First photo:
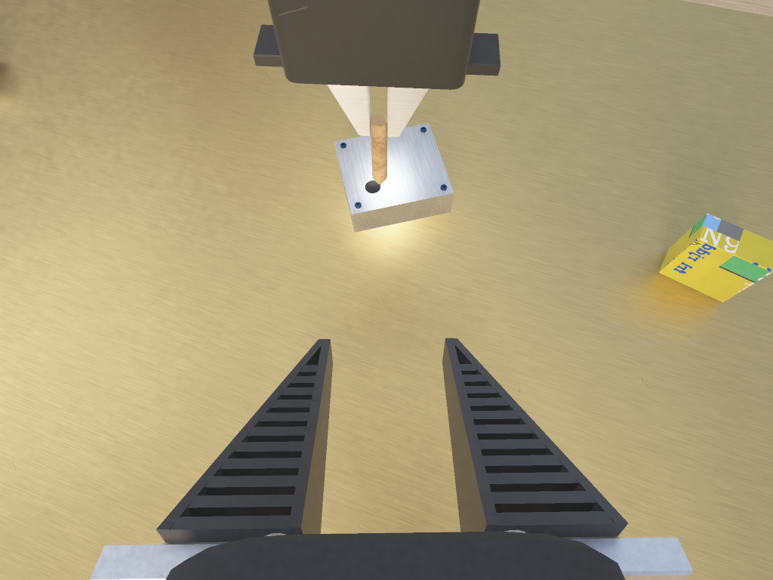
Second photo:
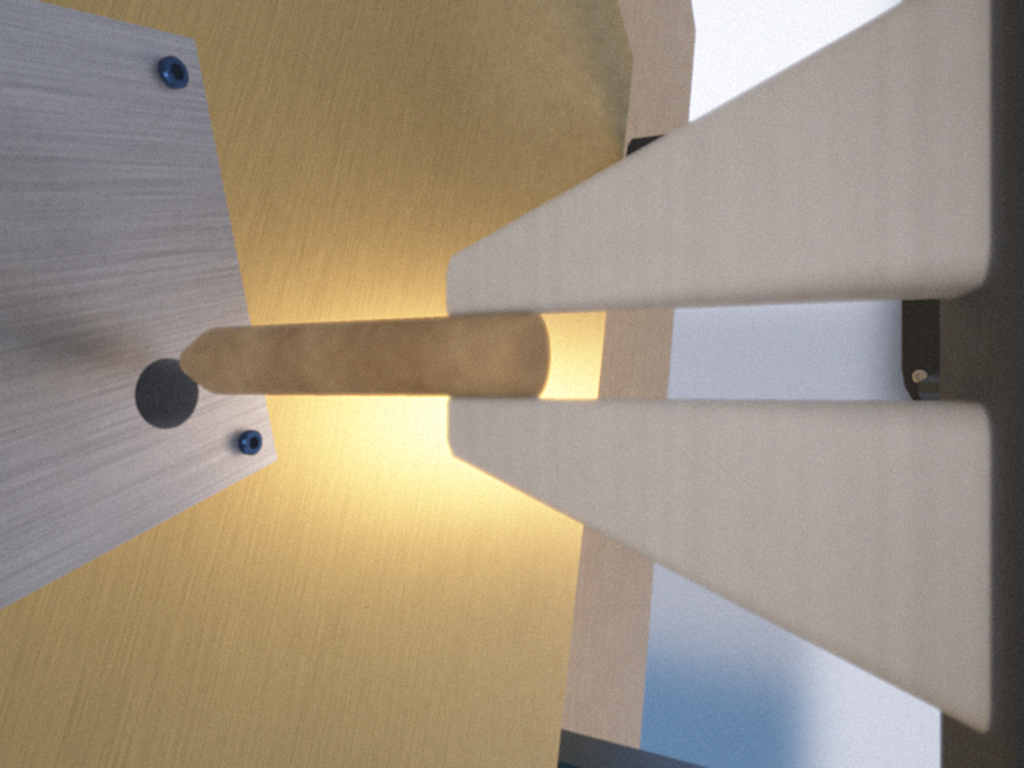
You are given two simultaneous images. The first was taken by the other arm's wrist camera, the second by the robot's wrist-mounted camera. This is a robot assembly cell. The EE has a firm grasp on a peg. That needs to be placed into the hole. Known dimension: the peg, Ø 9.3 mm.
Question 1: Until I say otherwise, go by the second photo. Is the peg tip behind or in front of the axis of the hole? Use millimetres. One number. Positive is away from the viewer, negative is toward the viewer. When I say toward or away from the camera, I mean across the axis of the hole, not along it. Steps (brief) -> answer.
The second photo: tip at (191, 361), hole at (168, 393)
The first photo: tip at (379, 181), hole at (372, 186)
Let g be the gap along the axis, d the offset away from the second photo's camera, and s the offset downward in the second photo
s ≈ -4.7 mm
In the second photo it looks 2.6 mm out along the axis: 0.62 g + 0.79 d + 0.03 s = 2.6
In the first photo it looks 2.9 mm out along the axis: 0.61 g - 0.78 d + 0.13 s = 2.9
Solving: g = 5.1 mm, d = -0.5 mm
=> -0.5
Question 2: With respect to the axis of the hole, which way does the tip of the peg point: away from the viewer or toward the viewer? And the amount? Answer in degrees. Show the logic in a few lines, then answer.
If it were straight, the peg would be seen about 40° from end-on
It's seen about 40° from end-on
Its back end leans 40 - 40 = 0°
=> 0°
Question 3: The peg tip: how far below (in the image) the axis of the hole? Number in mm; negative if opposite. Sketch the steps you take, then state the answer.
Tip at (191, 361), hole at (168, 393)
Gap along the axis ≈ 5.0 mm
Pushed straight in, it lands at (167, 360)
Its miss has a component of 32.5 px toward the top of the picture
Scale that way ≈ 6.89 px/mm
Offset = 32.5 / 6.89 = 4.7 mm
=> -4.7
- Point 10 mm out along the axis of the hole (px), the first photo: (372, 176)
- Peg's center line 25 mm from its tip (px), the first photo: (379, 154)
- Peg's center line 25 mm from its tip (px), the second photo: (333, 358)
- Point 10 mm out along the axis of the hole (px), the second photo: (218, 396)
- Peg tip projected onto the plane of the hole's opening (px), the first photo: (380, 186)
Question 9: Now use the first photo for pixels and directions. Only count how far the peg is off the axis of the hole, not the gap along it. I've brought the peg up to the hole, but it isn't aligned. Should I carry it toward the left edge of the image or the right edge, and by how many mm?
The left edge, 4.7 mm
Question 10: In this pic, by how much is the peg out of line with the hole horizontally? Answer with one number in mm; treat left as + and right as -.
-4.7 mm
